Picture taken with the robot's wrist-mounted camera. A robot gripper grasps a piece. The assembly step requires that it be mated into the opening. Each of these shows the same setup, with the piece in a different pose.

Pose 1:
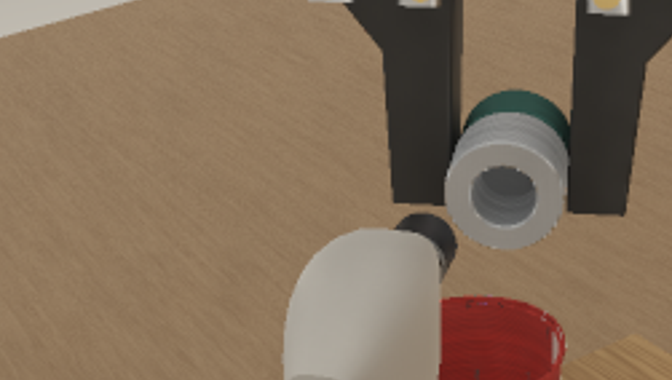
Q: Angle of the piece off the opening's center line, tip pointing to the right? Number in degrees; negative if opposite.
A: 6

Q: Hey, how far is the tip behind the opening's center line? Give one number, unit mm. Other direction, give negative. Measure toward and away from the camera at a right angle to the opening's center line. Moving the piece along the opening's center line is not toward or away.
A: -0.8

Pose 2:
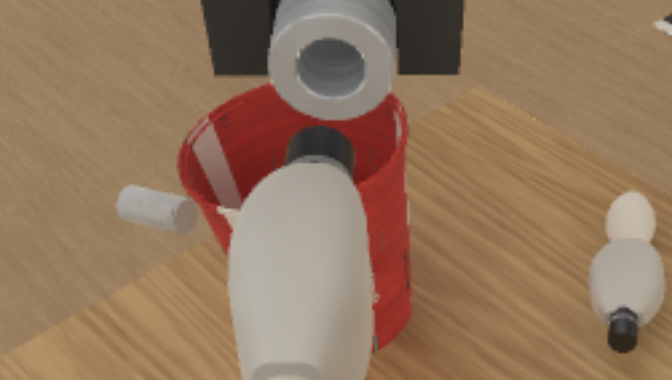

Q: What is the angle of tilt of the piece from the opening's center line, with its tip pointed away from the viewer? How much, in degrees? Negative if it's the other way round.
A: 0

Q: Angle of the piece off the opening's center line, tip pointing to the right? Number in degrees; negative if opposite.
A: 0

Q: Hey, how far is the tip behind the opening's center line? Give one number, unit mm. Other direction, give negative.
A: -0.1

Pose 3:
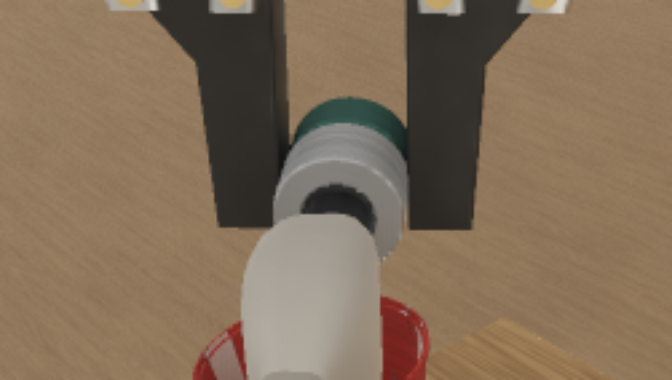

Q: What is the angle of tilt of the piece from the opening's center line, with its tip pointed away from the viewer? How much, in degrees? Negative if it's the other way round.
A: 0

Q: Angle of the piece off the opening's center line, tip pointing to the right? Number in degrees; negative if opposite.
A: 0

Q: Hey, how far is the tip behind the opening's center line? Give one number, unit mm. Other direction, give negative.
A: 0.0

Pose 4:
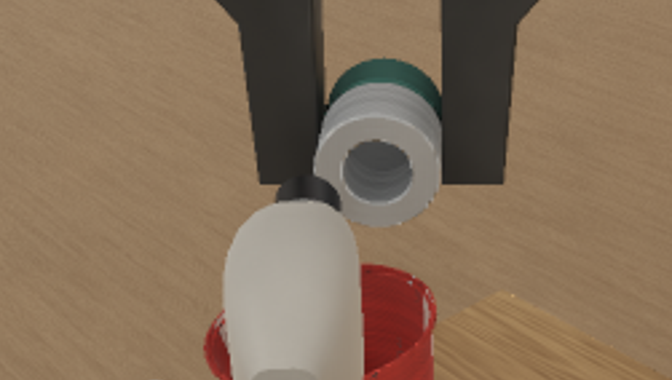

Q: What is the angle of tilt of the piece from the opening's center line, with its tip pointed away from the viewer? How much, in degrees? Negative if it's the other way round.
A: -1

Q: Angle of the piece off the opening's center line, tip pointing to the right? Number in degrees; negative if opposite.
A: -4

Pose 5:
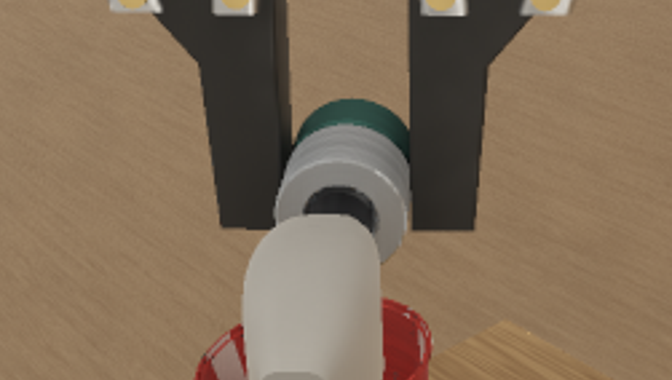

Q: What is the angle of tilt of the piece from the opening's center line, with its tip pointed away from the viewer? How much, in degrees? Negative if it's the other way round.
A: 0

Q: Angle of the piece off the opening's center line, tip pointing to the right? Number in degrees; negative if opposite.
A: 0

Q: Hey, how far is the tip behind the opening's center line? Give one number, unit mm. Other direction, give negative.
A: 0.0

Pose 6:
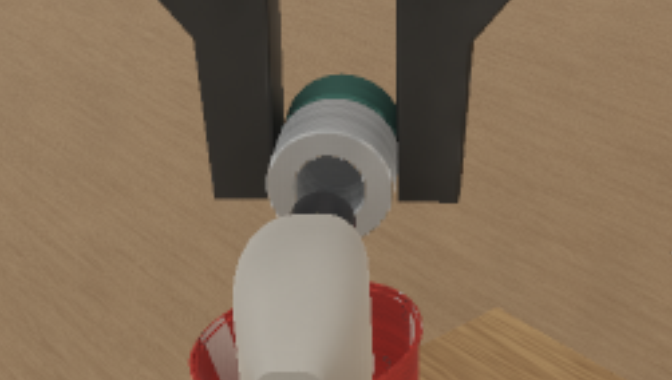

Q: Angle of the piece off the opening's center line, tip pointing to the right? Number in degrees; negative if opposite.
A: -2

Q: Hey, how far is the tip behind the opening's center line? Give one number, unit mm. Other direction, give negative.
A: 0.0

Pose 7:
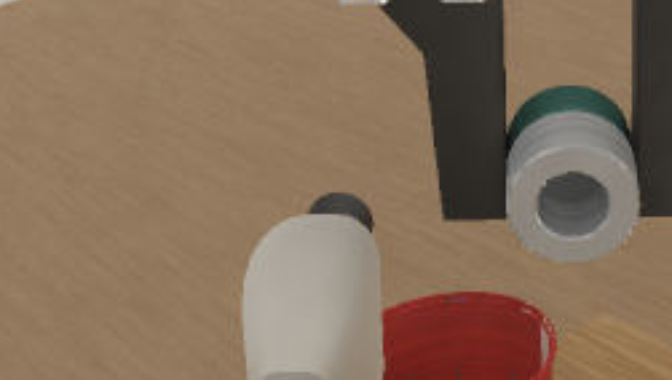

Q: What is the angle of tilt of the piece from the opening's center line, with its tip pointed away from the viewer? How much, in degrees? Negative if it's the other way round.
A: 0

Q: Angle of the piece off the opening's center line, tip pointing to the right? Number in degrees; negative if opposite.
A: 0

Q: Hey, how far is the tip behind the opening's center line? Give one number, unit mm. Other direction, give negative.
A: 5.2

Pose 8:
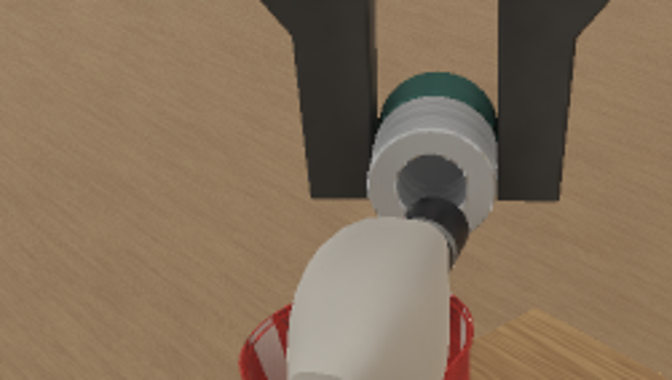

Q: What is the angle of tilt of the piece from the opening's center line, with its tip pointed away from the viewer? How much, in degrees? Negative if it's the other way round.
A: -2

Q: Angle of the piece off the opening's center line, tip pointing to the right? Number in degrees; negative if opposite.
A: 13

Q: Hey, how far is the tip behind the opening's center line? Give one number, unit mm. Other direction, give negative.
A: 1.3
